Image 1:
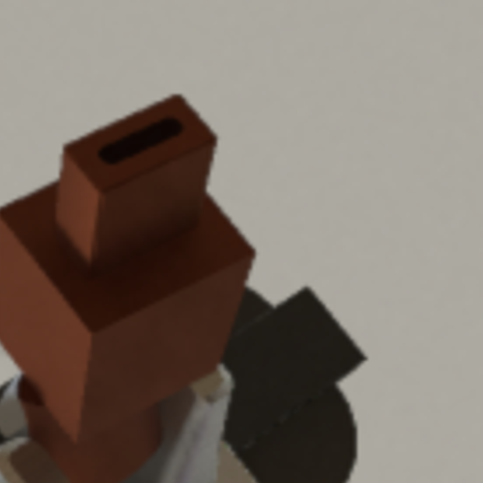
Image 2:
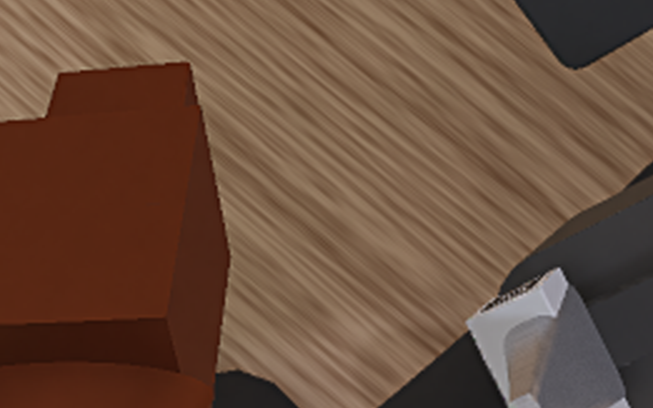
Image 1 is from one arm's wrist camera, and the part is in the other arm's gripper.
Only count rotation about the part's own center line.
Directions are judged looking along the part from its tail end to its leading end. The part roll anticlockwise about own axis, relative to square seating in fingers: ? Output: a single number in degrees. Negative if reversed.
9

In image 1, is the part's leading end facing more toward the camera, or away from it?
toward

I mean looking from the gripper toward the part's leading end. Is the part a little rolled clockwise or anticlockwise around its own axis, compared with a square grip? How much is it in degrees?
anticlockwise, 9°

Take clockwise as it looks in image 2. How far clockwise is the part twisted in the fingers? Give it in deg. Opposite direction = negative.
-9
